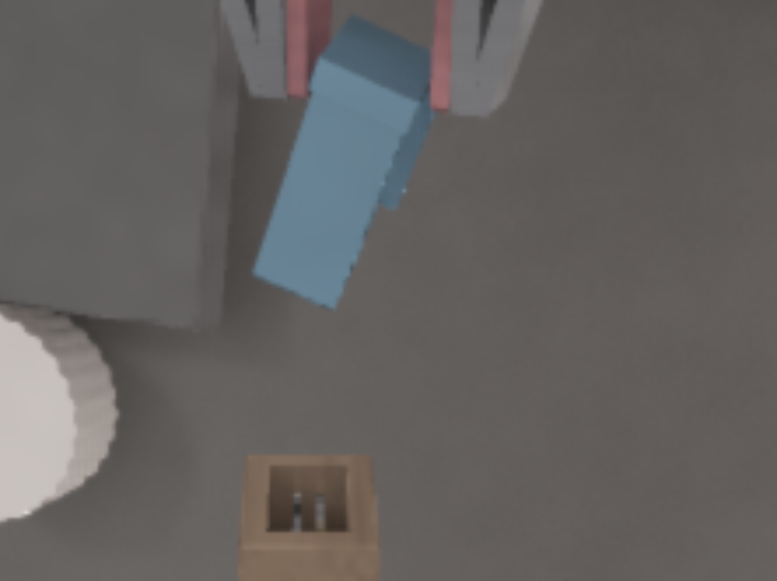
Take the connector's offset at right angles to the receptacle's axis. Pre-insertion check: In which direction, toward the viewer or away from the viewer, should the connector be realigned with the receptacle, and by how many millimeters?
Toward the viewer, 1.6 mm
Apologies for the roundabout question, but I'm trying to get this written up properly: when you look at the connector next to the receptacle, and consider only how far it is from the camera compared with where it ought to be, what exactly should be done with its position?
Move it closer to the camera
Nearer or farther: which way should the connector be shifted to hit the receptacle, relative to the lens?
Nearer
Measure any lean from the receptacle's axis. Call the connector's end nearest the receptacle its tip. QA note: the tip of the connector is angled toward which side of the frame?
Left
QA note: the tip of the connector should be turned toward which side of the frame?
Right
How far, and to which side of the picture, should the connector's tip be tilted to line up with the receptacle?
20° to the right
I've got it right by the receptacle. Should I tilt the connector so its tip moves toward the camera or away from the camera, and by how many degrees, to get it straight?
Tip toward the camera, 6°
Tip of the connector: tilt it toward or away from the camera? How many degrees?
Toward, 6°
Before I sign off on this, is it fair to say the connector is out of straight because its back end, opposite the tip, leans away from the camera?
No
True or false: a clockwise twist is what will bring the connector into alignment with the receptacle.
False
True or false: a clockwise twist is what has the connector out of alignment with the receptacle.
True
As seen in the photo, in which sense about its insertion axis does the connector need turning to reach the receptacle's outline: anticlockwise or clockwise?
anticlockwise
